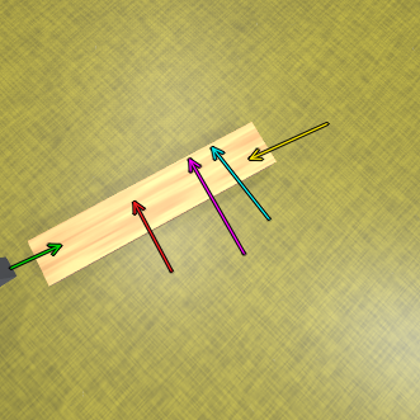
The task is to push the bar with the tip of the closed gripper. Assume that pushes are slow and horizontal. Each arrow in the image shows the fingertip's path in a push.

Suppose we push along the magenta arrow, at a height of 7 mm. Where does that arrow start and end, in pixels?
From (244, 253) to (190, 160)

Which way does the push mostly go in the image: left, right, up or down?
up

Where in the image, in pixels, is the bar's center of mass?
(155, 202)

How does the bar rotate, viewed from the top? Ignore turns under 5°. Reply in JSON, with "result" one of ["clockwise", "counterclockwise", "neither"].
{"result": "counterclockwise"}
